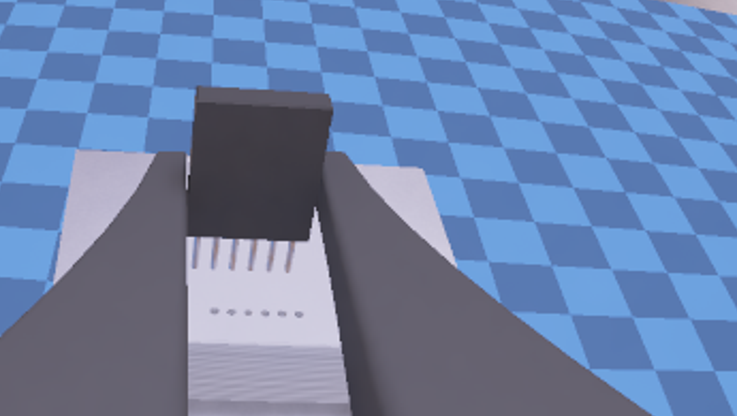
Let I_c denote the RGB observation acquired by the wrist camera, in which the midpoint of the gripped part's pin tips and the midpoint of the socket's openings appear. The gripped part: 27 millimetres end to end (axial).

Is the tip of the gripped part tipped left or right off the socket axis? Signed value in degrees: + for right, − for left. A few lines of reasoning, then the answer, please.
Tip at (241, 268)
20 mm back along its center line: (257, 147)
If it were straight, that would be at (257, 147)
The difference has a component of 0.0 px right
At about 8.15 px/mm, that's 0.0 / 8.15 = 0.0 mm
Its rear end leans asin(0.0 / 20) = 0° that way
Final answer: 0
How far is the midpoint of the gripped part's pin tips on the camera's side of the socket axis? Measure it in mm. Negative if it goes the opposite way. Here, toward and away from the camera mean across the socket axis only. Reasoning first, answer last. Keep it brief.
Tip at (241, 268), socket at (256, 312)
Gap along the axis ≈ 12.0 mm
Pushed straight in, it lands at (232, 329)
Its miss has a component of 20.3 px toward the camera
Scale that way ≈ 4.79 px/mm
Offset = 20.3 / 4.79 = 4.2 mm
Final answer: 4.2
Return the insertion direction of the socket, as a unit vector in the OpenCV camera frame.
[-0.06, 0.79, 0.61]
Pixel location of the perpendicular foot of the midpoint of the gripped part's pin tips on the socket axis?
(266, 251)
